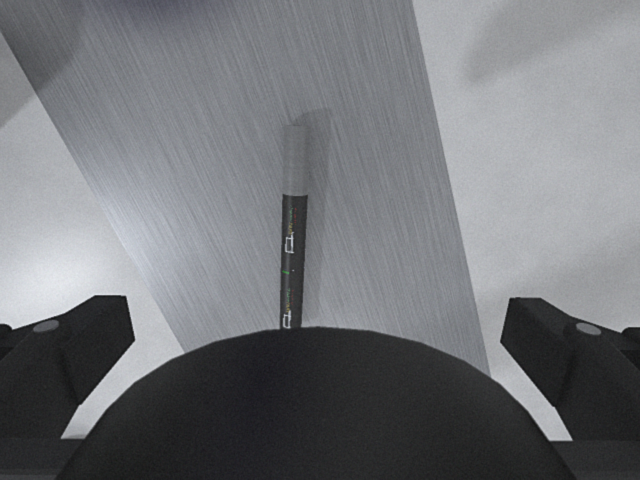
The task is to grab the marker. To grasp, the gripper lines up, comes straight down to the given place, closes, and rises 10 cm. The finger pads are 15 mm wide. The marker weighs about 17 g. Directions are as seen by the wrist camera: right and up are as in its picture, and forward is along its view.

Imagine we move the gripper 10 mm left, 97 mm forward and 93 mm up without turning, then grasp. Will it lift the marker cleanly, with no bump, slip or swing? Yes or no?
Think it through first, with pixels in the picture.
Open fingertips: (207, 120) and (395, 121)
Their height above the table: 8 mm
Way in: clear.
The fingers overlap it by 8 mm from their tips.
Width at the pads: 15 mm
Once gripped, the pads press on it about 5° from head-on.
Weight: about 17 g
Center of mass: (293, 237), 68 mm horizontally from the middle of where it's gripped
The pads can hold that.
Answer: Yes

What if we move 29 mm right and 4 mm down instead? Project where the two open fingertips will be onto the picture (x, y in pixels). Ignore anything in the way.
(230, 333) and (602, 335)

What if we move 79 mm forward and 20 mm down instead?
(215, 320) and (422, 321)

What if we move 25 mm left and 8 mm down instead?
(46, 345) and (419, 347)

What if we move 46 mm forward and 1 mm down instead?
(191, 295) and (445, 296)

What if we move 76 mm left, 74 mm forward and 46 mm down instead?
(63, 373) and (277, 374)

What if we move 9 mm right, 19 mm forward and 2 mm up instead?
(187, 300) and (501, 302)

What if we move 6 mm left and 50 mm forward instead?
(181, 291) and (429, 293)
